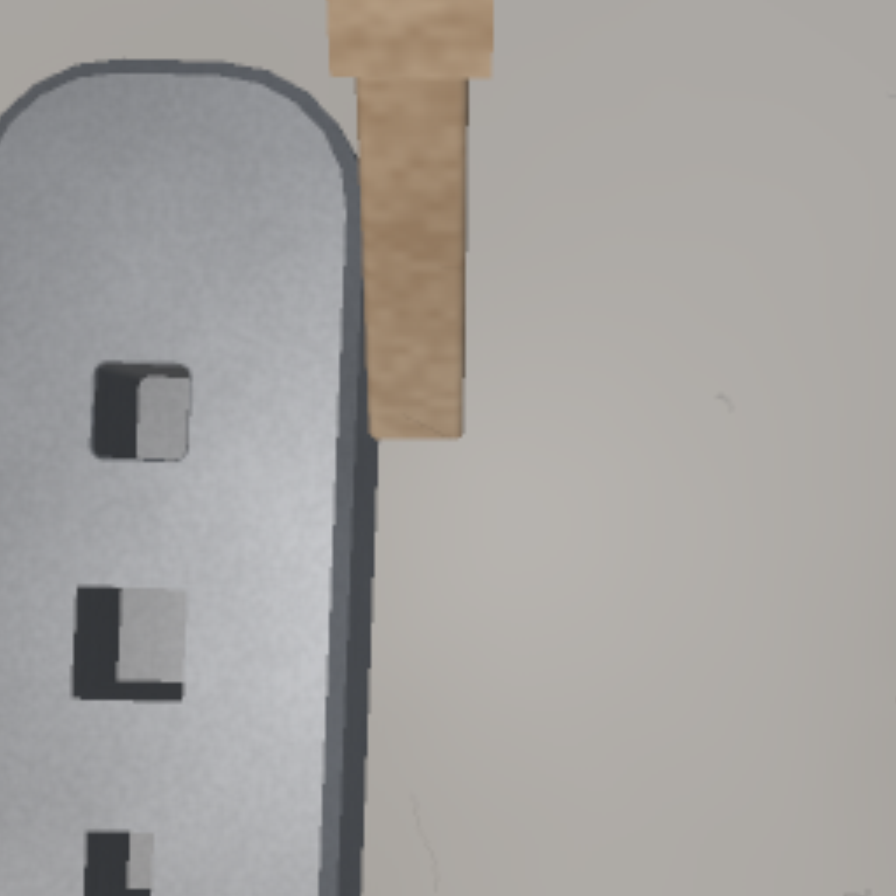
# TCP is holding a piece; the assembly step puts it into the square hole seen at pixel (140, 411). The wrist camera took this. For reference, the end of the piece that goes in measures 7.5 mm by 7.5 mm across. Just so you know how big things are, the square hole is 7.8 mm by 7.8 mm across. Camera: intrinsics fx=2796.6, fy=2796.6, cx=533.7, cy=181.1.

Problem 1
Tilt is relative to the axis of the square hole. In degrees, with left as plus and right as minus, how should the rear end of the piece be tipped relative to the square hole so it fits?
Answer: +2°

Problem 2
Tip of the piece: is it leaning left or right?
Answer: Left.

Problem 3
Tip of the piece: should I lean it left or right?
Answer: Right.

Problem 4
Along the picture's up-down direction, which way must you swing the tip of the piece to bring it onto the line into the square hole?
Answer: Upward

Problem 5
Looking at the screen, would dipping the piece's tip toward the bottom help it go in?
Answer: No

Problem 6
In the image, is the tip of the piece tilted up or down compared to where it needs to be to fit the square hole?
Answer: down

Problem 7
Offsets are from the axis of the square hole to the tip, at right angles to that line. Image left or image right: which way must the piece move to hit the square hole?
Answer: Image left

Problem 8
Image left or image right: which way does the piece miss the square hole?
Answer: Image right
